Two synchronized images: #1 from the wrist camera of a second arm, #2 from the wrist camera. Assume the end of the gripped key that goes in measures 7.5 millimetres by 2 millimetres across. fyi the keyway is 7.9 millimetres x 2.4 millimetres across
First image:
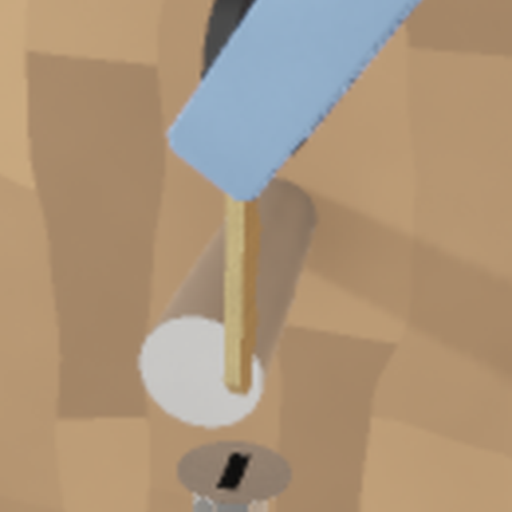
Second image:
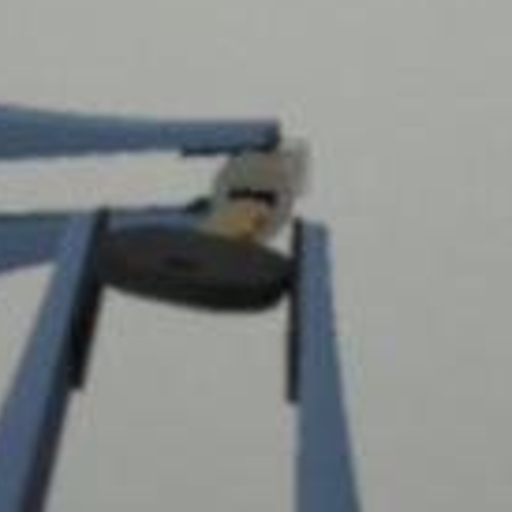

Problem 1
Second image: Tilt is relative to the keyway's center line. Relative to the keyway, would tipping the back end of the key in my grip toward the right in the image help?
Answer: Yes
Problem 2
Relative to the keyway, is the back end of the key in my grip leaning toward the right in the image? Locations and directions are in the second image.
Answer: No
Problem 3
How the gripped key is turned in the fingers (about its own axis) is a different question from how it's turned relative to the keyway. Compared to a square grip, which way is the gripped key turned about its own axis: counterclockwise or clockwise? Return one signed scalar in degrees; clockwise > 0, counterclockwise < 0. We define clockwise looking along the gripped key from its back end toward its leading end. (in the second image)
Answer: 5
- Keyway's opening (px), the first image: (234, 471)
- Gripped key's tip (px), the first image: (241, 389)
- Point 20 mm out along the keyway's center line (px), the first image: (245, 308)
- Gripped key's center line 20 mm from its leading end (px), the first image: (244, 232)
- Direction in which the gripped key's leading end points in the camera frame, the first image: [-0.04, 0.97, 0.24]
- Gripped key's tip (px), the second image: (258, 209)
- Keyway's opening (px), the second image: (251, 197)
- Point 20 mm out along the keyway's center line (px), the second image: (237, 225)
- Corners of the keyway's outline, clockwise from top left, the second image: (227, 187), (276, 191), (275, 208), (226, 204)
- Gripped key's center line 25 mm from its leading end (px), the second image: (220, 242)
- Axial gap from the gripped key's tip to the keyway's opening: 0.92 cm
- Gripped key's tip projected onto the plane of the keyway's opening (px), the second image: (264, 197)
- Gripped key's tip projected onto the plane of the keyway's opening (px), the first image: (236, 462)
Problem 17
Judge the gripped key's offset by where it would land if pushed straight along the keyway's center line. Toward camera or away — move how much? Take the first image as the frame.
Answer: 2.0 mm toward the camera.
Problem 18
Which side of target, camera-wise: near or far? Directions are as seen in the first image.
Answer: Far.
